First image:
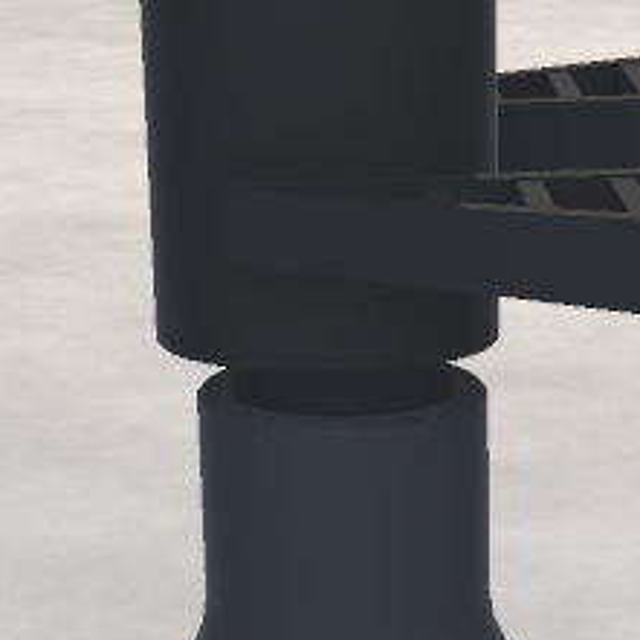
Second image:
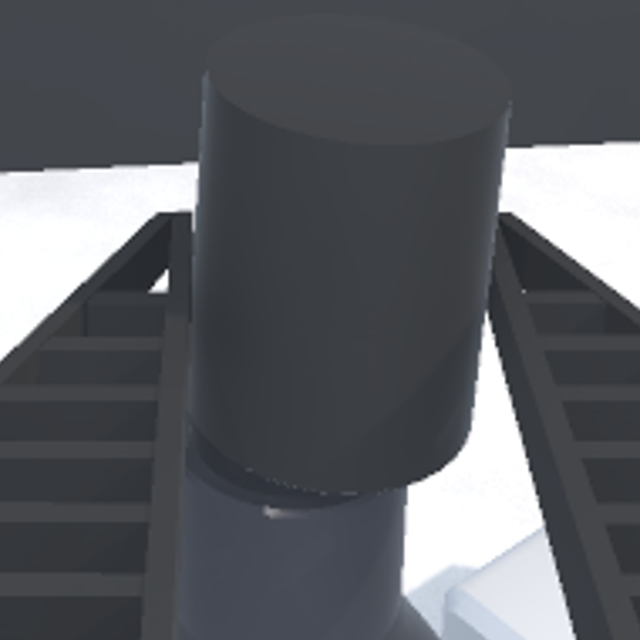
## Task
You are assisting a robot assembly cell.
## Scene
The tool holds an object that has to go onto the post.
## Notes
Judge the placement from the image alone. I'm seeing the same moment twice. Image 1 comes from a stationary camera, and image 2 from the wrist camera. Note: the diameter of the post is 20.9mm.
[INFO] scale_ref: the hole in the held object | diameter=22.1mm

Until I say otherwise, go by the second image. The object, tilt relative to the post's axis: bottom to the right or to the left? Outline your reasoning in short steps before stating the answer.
Bottom at x=327, y=397
30 mm back along its center line: x=357, y=78
If it were straight, that would be at x=339, y=77
The difference has a component of 18.0 px to the right
At about 12.35 px/mm, that's 18.0 / 12.35 = 1.5 mm
Its upper end leans asin(1.5 / 30) = 3° that way, so its bottom points to the left
=> Left
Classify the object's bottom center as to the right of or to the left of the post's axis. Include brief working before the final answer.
Bottom at x=327, y=397, post at x=288, y=428
Gap along the axis ≈ 2.6 mm
Pushed straight on, it lands at x=326, y=423
Its miss has a component of 37.7 px to the right
Scale that way ≈ 11.58 px/mm
Offset = 37.7 / 11.58 = 3.3 mm
=> Right
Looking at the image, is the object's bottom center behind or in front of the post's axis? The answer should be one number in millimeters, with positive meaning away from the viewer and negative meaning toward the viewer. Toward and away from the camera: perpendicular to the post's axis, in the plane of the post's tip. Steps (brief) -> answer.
The second image: bottom at x=327, y=397, post at x=288, y=428
The first image: bottom at x=329, y=339, post at x=343, y=385
Let g be the gap along the axis, d the offset away from the second image's camera, and s the offset to the right in the second image
s ≈ 3.3 mm
In the second image it looks 2.7 mm out along the axis: 0.8 g + 0.6 d - 0.01 s = 2.7
In the first image it looks -0.9 mm across the axis (right is positive): -1.0 d + 0.04 s = -0.9
Solving: g = 2.6 mm, d = 1.0 mm
=> 1.0
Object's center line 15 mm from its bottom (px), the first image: x=323, y=131
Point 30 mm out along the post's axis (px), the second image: x=297, y=110
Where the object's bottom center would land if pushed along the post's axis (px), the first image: x=330, y=374
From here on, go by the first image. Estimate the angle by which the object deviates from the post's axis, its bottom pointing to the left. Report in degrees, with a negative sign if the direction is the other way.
0
